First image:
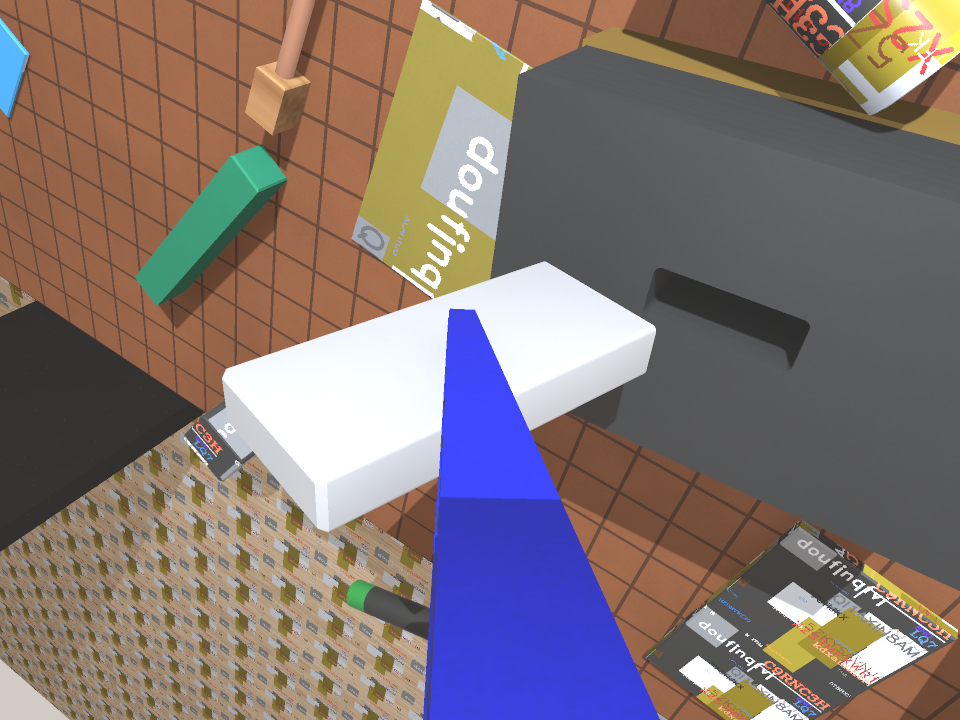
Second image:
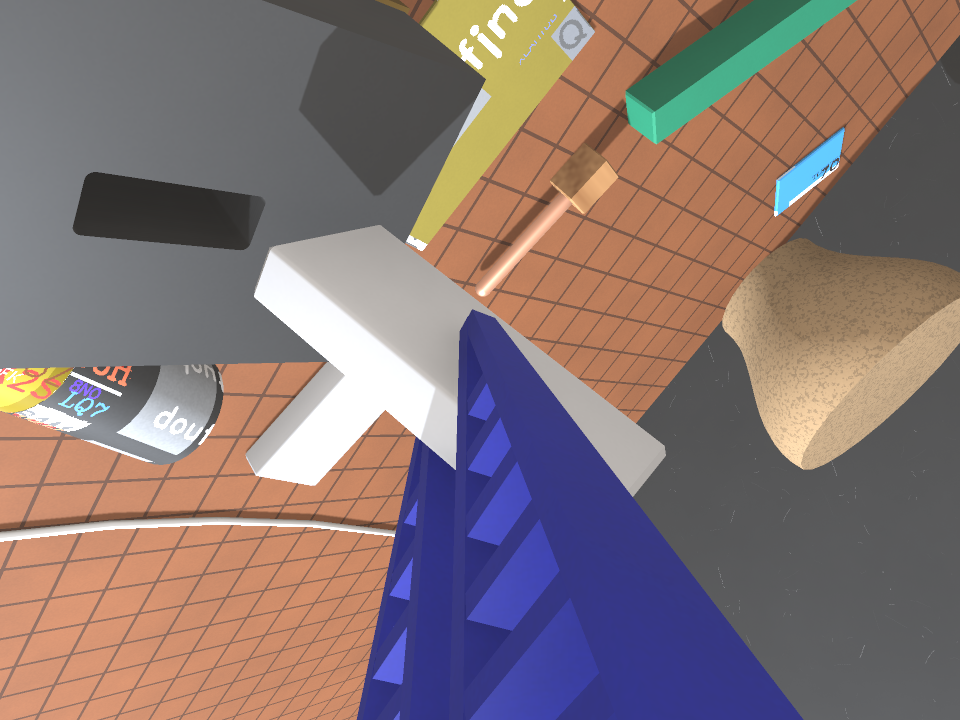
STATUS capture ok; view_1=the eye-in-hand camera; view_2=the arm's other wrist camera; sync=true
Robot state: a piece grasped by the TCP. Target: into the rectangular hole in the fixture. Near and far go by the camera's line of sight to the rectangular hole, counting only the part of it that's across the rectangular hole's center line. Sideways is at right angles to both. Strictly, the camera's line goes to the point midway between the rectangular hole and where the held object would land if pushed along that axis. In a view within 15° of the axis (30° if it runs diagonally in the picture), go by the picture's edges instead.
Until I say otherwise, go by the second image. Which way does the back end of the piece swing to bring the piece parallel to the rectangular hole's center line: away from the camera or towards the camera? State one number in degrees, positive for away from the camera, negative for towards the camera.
-15
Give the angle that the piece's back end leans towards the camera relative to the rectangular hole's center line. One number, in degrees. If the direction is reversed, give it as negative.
-15
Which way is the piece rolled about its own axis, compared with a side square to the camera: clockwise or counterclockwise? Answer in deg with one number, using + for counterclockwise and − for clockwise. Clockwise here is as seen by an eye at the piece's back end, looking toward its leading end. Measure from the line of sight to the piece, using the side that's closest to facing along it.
33
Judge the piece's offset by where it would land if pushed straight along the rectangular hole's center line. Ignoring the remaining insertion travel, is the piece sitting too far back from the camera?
Yes.
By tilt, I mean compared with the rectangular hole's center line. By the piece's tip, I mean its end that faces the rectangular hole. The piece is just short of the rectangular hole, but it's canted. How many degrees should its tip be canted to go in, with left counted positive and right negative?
-13°
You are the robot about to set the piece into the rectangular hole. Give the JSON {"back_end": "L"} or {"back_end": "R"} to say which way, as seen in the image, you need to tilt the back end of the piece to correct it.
{"back_end": "L"}
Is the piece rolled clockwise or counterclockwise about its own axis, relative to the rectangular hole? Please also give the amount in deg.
3° counterclockwise
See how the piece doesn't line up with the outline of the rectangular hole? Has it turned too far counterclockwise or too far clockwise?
counterclockwise
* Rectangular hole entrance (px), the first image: (722, 318)
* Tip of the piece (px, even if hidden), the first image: (595, 313)
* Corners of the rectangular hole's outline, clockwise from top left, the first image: (655, 265), (812, 323), (790, 373), (641, 314)
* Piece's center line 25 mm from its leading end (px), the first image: (502, 352)
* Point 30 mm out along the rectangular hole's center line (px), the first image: (673, 393)
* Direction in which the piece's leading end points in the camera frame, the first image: [0.76, -0.32, 0.56]
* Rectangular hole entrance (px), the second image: (175, 214)
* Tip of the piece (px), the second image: (317, 255)
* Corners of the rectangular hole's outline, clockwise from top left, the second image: (86, 170), (267, 197), (247, 250), (70, 234)
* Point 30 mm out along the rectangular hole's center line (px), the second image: (242, 321)
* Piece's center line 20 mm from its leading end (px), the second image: (395, 318)
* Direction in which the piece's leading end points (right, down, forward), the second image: [-0.75, -0.61, 0.25]
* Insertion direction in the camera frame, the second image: [-0.55, -0.65, 0.52]
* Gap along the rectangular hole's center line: 12 mm
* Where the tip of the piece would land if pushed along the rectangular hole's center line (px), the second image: (289, 219)
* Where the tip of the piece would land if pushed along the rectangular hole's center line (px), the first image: (618, 288)
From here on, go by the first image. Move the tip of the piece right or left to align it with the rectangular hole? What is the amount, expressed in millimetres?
20 mm right
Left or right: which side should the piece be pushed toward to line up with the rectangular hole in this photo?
right
